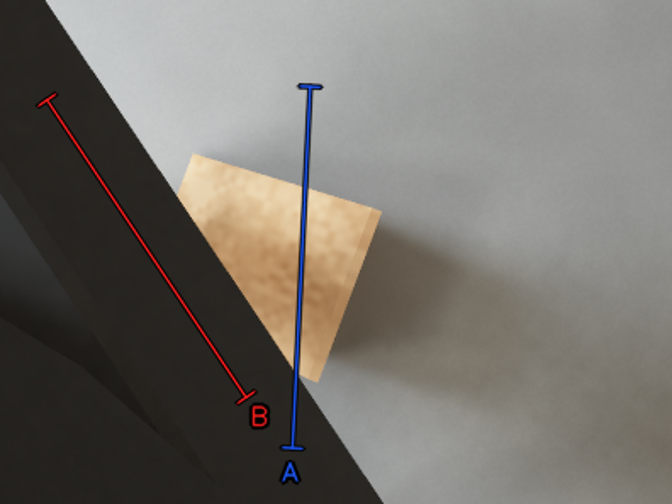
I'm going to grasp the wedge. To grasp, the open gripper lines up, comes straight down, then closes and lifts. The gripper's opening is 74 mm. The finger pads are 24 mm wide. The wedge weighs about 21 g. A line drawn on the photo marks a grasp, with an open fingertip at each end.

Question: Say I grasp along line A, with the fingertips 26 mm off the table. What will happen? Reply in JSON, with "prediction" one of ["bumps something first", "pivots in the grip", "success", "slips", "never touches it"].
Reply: {"prediction": "success"}
